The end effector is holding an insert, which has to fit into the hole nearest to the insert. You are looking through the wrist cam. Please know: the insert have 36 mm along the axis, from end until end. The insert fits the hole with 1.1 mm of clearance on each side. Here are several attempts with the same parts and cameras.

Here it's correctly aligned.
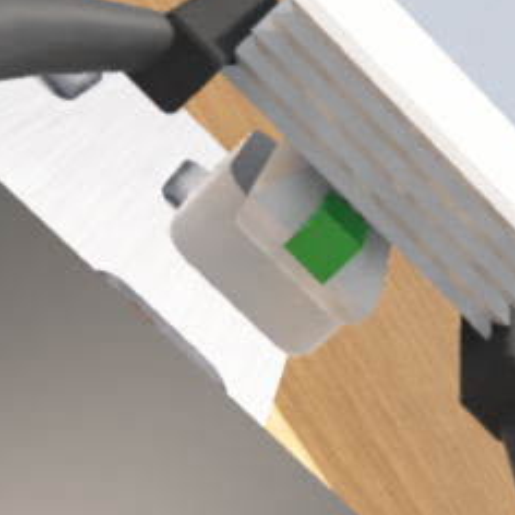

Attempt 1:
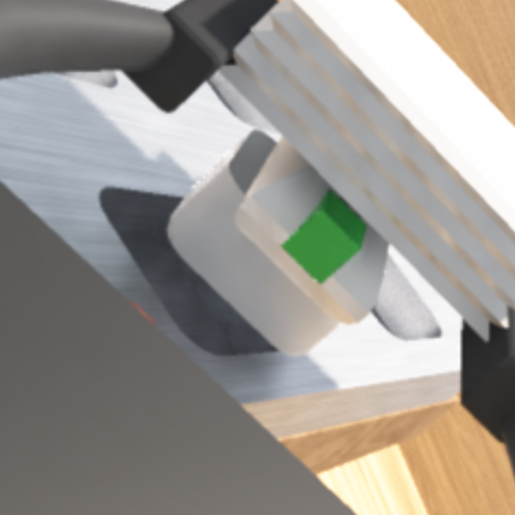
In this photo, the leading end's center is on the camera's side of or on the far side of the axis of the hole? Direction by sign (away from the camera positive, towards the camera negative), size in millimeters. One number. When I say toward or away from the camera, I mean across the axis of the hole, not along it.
4.1
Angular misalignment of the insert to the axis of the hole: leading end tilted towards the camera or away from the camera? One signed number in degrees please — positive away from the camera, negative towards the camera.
0
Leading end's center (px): [245, 268]
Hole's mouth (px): [200, 270]
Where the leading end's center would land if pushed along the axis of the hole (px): [229, 283]
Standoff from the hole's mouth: 3.1 mm

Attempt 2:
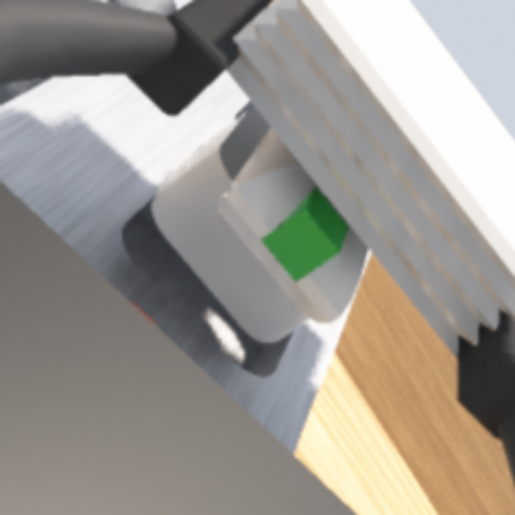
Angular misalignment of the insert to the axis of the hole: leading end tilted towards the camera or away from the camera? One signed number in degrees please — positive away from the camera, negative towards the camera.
-1
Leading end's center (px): [226, 248]
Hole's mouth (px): [216, 276]
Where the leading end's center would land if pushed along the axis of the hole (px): [207, 265]
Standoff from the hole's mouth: 3.7 mm

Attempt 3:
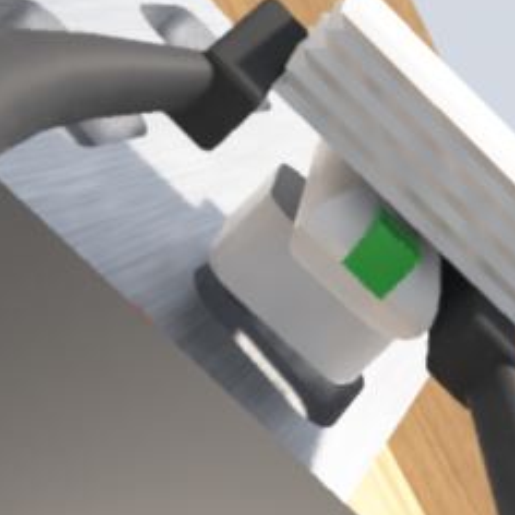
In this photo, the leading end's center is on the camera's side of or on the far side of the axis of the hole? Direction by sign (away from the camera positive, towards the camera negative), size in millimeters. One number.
-3.2
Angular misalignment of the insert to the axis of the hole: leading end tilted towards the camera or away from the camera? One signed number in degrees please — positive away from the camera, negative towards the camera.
-5
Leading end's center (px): [282, 301]
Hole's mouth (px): [284, 331]
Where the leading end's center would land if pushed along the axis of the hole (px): [261, 320]
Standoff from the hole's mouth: 3.9 mm

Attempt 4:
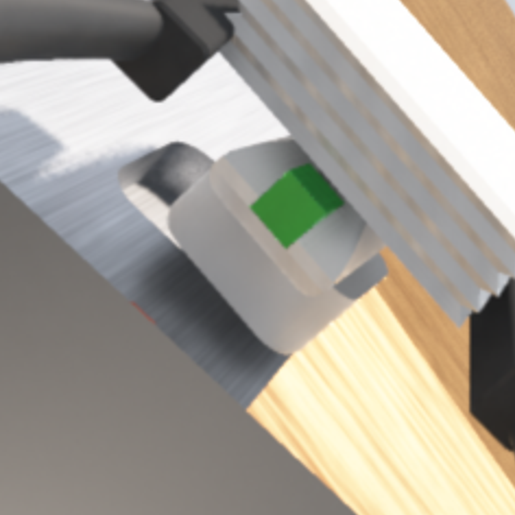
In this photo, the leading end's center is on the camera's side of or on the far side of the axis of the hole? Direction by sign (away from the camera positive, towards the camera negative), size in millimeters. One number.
-9.6
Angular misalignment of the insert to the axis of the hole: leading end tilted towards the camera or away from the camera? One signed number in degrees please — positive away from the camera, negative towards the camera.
-5
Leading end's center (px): [249, 272]
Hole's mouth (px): [218, 219]
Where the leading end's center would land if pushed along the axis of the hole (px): [240, 282]
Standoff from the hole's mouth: 2.0 mm

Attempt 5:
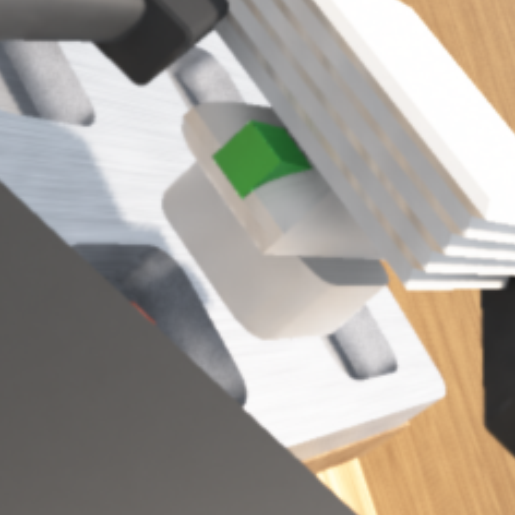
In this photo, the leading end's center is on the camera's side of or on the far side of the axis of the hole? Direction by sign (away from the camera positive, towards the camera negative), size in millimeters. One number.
2.9
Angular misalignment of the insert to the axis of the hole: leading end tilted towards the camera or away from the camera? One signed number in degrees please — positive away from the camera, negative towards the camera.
-2
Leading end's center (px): [246, 268]
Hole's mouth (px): [162, 328]
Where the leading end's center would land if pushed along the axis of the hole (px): [171, 323]
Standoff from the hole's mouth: 13.2 mm

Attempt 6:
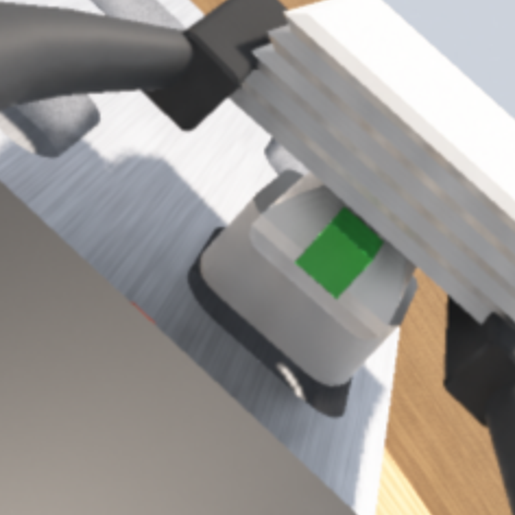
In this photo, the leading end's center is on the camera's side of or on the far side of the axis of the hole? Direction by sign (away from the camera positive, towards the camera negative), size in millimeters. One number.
2.4
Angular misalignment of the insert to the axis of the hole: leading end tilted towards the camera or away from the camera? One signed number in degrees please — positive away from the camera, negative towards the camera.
1
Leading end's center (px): [284, 304]
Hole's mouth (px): [277, 317]
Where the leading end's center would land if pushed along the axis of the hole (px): [279, 309]
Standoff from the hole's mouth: 1.0 mm

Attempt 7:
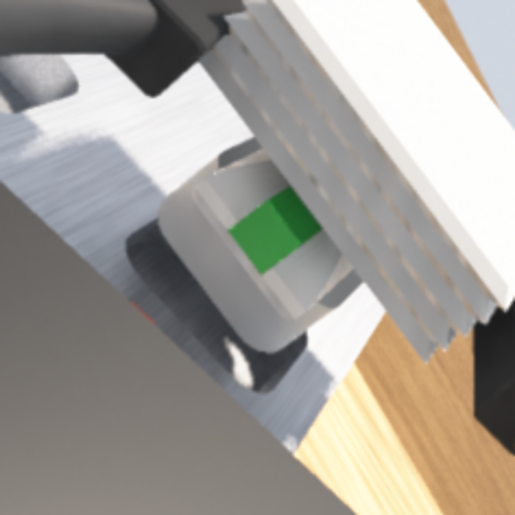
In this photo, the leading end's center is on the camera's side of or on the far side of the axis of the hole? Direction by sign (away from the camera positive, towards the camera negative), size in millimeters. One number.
3.1
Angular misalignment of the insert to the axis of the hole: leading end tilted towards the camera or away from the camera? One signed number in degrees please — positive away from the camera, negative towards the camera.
4
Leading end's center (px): [240, 261]
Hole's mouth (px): [223, 293]
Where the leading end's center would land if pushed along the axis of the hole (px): [222, 277]
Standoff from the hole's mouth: 3.5 mm
